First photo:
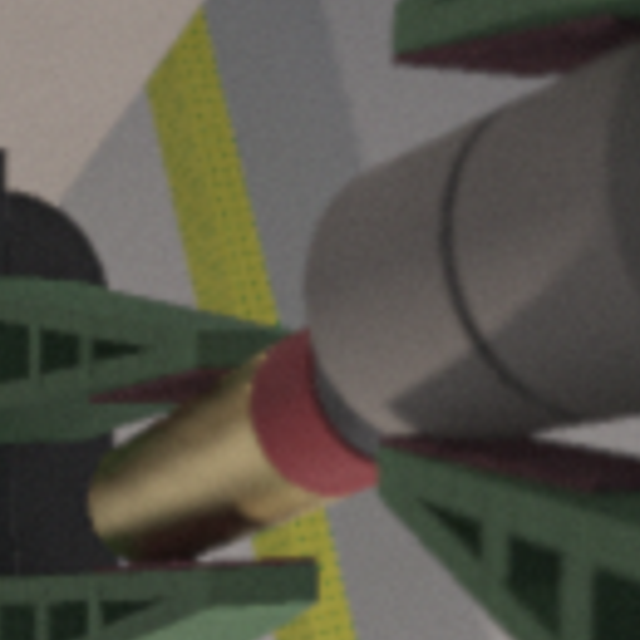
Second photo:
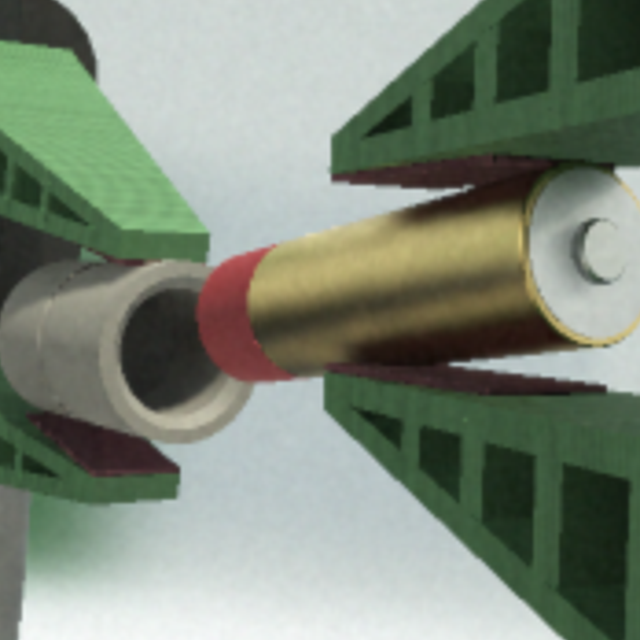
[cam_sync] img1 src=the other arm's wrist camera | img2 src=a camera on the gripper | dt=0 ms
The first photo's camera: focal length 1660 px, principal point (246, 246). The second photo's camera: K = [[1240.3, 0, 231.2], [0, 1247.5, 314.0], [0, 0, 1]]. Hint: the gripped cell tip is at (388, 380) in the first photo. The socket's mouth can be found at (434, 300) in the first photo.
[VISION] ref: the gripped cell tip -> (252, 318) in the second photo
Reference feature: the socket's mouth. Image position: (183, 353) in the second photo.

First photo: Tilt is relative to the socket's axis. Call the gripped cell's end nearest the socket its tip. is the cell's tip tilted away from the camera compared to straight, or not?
yes
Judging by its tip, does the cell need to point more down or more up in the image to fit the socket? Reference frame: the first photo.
down
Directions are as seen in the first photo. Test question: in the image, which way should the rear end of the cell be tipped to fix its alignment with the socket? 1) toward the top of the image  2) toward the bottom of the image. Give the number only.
1
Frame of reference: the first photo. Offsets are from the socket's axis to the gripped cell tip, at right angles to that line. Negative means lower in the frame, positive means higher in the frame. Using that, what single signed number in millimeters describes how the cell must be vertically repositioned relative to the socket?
+4.9 mm
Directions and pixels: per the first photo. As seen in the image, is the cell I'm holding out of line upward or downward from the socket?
downward
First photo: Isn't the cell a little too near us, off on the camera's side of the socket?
No
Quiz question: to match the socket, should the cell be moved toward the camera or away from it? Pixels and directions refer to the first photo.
Toward it
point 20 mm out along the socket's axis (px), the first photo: (308, 339)
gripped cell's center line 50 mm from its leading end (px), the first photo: (152, 502)
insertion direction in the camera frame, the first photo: [0.43, -0.19, -0.88]
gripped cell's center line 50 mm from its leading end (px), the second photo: (593, 252)
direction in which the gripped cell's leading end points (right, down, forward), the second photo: [-0.50, 0.10, 0.86]
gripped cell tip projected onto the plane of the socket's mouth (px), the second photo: (202, 314)
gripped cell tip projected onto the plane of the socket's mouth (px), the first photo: (467, 361)
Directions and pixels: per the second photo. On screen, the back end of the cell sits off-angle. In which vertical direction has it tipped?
Up
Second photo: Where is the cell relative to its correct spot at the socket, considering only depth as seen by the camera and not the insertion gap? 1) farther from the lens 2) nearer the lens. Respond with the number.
1
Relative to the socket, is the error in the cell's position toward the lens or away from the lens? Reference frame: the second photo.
Away from the lens
